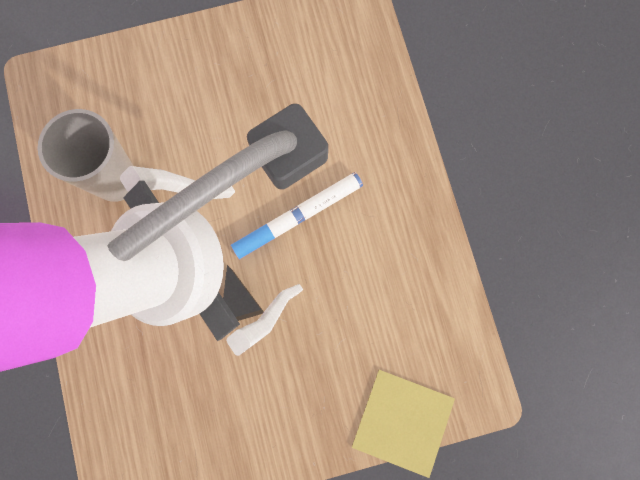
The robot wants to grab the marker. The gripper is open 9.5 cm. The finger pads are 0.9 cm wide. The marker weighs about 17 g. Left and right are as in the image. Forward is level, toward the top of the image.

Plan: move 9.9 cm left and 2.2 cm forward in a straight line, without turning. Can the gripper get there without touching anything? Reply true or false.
false
